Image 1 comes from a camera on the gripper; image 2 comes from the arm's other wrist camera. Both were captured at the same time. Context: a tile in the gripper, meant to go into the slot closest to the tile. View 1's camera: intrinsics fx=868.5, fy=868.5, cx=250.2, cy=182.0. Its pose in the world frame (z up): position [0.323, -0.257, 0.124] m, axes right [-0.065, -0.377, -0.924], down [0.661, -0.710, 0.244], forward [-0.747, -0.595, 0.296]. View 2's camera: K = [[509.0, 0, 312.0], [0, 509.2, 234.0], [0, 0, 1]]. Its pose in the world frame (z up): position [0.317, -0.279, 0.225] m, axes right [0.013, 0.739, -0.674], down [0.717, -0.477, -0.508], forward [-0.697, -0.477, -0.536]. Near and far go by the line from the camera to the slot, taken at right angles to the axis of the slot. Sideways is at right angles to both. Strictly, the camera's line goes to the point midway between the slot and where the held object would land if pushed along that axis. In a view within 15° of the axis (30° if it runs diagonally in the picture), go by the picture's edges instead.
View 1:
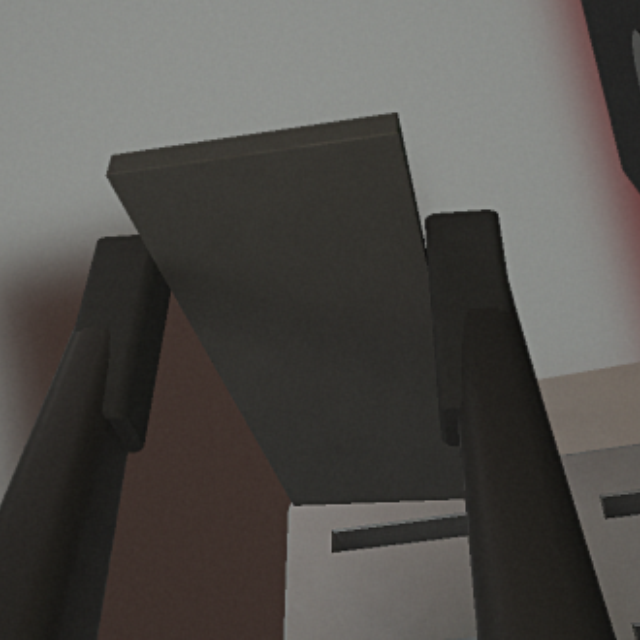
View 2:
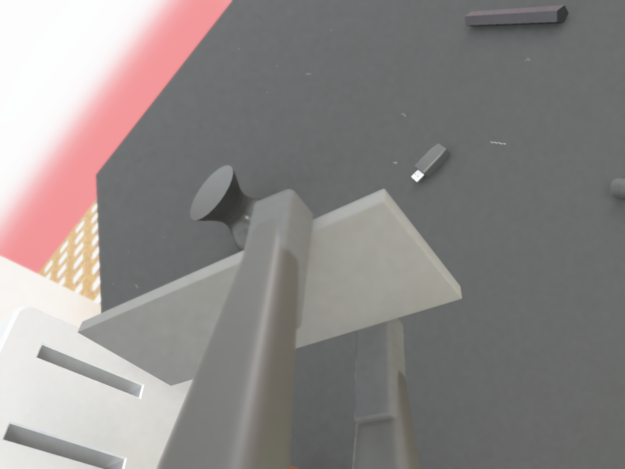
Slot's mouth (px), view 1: [414, 530]
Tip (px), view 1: [382, 493]
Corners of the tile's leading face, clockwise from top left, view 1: [294, 489], [474, 481], [476, 499], [293, 506]
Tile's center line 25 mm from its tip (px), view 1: [358, 431]
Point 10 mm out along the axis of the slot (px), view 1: [401, 507]
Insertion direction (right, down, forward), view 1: [0.38, 0.71, 0.59]
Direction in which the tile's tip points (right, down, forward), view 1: [0.27, 0.67, 0.69]
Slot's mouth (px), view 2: [93, 372]
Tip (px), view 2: [128, 355]
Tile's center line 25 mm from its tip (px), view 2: [188, 334]
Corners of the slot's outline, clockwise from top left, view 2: [43, 344], [142, 385], [139, 397], [37, 356]
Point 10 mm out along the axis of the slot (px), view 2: [111, 360]
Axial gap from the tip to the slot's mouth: 21.7 mm
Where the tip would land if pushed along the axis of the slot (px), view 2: [89, 381]
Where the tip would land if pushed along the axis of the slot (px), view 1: [413, 546]

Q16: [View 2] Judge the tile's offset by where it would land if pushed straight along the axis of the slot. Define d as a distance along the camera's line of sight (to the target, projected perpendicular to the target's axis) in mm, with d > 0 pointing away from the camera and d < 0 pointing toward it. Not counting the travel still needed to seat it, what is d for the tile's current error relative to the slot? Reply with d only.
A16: -3.0

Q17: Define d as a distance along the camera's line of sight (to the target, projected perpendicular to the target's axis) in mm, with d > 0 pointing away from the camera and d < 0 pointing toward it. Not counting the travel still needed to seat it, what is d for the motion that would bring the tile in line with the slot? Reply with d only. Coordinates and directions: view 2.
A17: 3.0

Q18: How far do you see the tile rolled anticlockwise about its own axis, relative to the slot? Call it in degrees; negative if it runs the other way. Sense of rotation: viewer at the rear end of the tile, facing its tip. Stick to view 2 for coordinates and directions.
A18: -2

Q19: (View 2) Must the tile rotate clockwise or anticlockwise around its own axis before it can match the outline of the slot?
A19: Anticlockwise

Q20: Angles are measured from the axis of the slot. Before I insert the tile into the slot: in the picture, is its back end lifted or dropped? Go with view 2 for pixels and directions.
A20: Dropped

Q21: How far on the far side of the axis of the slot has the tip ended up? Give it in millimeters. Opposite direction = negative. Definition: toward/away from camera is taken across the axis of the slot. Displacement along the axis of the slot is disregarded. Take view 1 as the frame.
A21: -2.8

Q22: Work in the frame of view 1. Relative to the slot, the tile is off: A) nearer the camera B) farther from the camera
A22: A
